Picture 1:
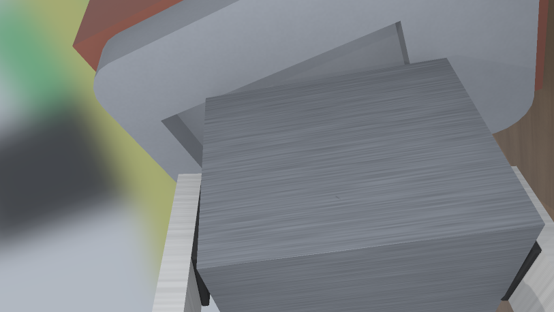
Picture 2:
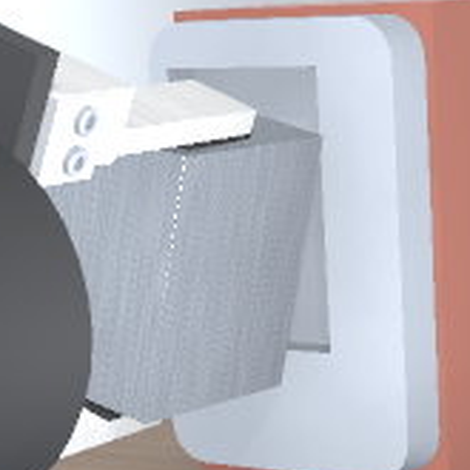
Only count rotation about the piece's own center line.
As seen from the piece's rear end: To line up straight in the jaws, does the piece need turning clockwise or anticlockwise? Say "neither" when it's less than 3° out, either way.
clockwise
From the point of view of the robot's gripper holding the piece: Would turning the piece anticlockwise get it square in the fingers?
no
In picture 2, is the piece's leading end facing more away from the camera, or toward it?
away
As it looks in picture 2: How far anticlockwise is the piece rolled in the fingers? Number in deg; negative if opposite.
8.0
